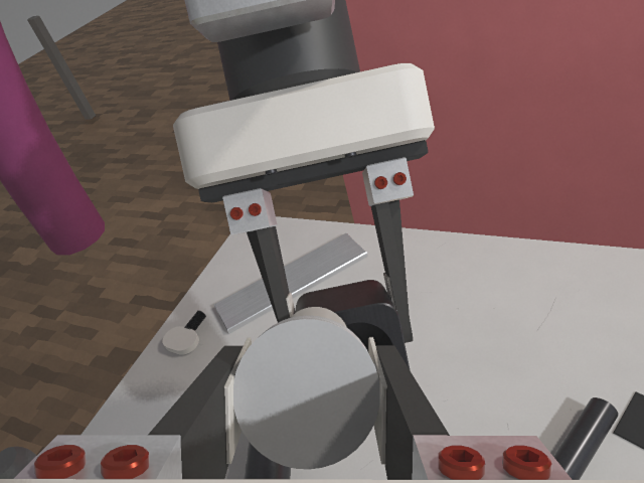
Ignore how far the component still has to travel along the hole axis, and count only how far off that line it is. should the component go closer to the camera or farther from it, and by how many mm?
farther from the camera, 12.4 mm
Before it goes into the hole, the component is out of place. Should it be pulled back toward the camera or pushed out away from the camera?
Pushed out
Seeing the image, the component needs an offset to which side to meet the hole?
The right
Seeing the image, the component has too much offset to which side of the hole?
The left
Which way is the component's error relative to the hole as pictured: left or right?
Left
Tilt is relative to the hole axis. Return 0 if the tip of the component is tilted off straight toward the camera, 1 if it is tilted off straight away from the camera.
1
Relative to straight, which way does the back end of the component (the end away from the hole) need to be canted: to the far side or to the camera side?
Far side
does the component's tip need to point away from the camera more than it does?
no
